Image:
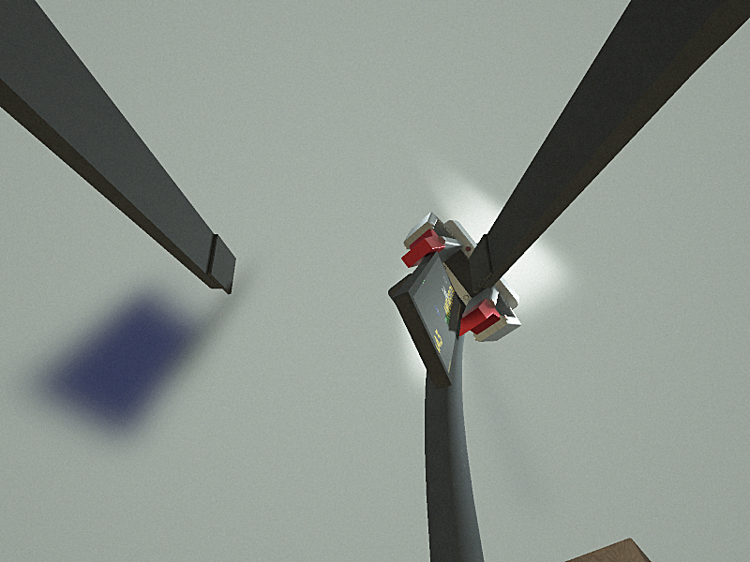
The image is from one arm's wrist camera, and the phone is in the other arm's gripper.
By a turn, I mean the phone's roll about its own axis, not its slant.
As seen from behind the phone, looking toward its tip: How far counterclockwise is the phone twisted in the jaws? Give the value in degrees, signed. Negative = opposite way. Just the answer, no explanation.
15
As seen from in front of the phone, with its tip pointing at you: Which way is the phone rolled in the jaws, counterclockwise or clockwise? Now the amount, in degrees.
Clockwise, 15 deg
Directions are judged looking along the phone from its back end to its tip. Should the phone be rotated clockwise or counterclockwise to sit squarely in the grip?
Clockwise
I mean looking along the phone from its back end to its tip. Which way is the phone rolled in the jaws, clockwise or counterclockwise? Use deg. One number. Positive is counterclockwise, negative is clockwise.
15
